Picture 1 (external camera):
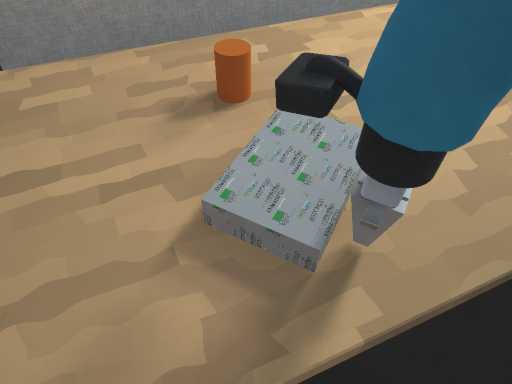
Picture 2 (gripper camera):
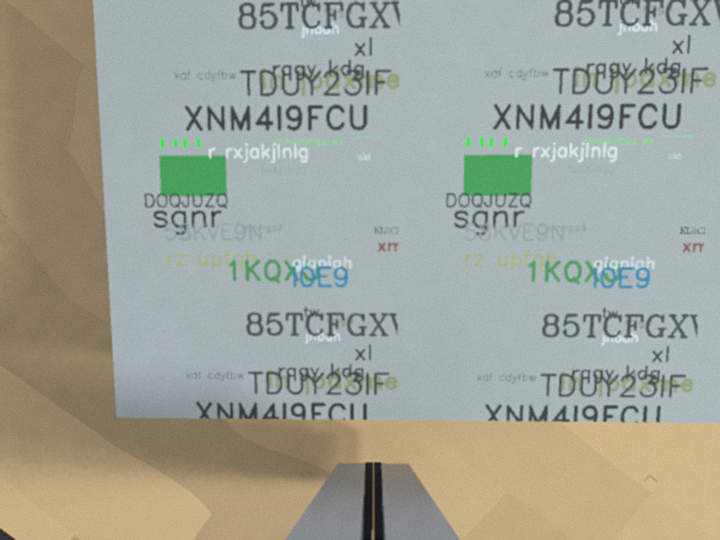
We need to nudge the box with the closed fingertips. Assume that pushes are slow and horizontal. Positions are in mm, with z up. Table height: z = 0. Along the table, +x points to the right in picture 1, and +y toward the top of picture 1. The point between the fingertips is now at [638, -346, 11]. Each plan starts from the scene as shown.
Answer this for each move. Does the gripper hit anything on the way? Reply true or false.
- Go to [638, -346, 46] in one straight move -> false
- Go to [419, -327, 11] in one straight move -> true
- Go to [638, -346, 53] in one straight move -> false
